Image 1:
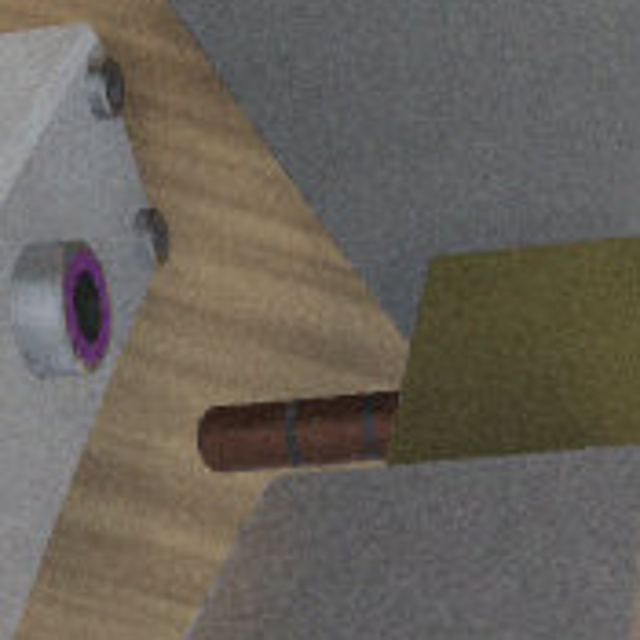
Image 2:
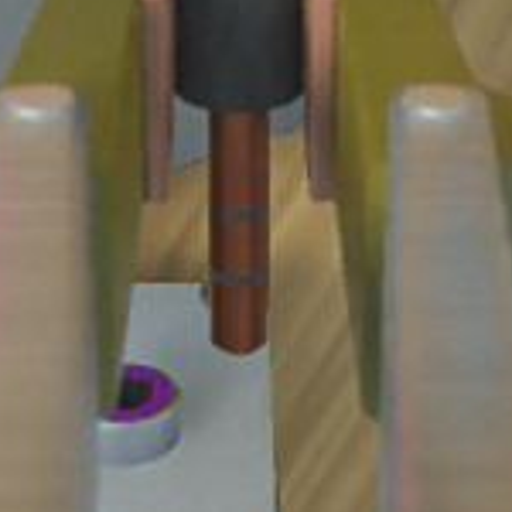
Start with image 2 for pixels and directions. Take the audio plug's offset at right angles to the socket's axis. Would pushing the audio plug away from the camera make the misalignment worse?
No
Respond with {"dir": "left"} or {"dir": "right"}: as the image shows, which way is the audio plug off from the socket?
{"dir": "right"}
